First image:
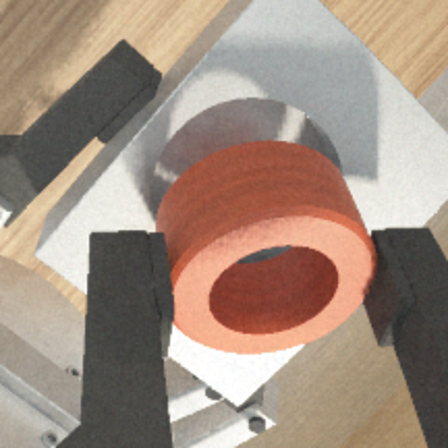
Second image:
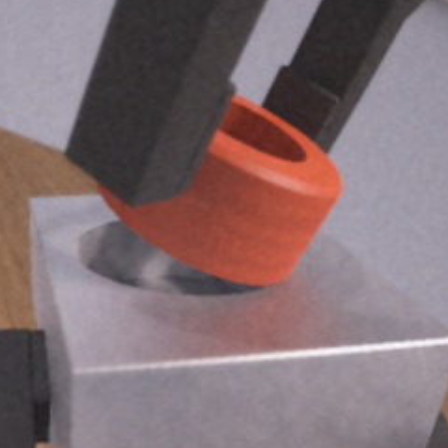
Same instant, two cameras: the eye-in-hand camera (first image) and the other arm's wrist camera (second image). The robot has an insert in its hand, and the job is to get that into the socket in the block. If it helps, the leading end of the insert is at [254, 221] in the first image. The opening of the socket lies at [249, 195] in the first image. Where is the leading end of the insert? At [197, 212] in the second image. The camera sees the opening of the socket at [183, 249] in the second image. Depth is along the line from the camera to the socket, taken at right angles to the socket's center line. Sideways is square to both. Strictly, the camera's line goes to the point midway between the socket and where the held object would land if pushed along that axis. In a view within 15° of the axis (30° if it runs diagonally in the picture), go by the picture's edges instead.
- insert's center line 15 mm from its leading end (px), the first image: [274, 291]
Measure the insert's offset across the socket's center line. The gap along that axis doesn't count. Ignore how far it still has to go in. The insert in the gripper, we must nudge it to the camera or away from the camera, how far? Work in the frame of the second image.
Away from the camera, 1.3 mm.
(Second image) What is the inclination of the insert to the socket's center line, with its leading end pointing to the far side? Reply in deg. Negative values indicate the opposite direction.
9
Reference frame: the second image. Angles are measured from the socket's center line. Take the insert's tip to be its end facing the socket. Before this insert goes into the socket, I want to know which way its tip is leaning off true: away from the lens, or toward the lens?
Away from the lens
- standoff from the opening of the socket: 6.5 mm
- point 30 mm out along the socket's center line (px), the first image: [287, 268]
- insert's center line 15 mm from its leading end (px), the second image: [243, 125]
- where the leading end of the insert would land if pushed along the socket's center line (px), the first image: [247, 208]
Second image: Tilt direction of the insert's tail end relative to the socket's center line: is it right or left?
right
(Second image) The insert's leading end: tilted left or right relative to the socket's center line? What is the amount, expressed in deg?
left, 22°
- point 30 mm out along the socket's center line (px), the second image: [192, 50]
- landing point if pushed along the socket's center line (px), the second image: [194, 253]
